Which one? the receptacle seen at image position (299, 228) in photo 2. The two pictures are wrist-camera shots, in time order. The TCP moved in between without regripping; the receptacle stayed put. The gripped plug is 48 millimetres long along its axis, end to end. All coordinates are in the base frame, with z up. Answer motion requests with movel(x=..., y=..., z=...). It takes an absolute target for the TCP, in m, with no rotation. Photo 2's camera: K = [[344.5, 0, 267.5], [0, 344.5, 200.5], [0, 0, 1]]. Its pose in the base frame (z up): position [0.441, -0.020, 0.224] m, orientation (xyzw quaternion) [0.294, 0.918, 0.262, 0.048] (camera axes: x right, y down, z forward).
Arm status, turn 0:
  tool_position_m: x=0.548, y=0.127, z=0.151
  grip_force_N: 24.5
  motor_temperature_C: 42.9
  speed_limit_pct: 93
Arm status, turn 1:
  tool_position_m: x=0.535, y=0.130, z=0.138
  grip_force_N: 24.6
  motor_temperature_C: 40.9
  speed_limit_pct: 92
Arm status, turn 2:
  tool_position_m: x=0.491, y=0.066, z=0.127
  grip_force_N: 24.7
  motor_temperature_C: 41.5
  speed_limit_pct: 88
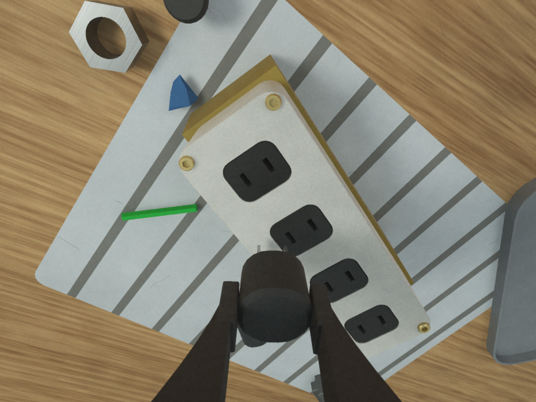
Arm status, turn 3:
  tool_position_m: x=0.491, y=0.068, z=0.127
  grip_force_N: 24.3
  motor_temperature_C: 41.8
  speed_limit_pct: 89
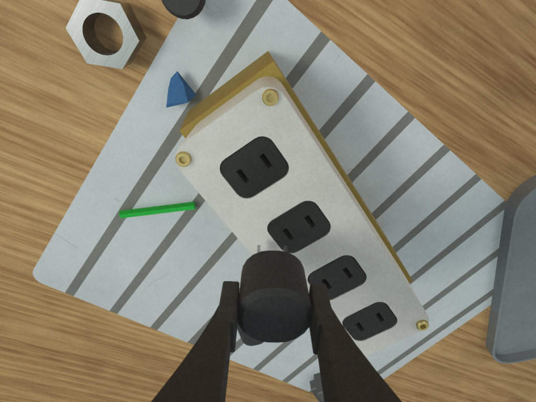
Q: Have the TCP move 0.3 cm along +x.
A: movel(x=0.494, y=0.068, z=0.127)
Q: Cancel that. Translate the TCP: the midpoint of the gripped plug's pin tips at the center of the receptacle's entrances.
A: movel(x=0.475, y=0.069, z=0.120)
